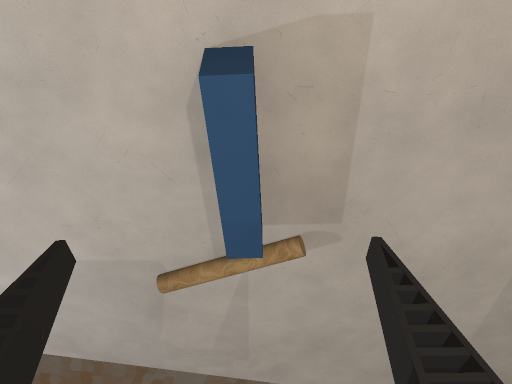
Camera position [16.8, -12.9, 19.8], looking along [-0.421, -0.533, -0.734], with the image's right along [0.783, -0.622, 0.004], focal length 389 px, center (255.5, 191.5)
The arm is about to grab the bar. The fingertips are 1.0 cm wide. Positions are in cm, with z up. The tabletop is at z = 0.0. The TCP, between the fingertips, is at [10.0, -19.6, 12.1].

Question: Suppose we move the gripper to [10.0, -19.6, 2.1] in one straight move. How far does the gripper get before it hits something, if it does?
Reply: All the way

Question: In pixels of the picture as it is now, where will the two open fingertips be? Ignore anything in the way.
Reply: [140, 91] and [325, 89]

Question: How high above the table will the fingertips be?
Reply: 2.1 cm
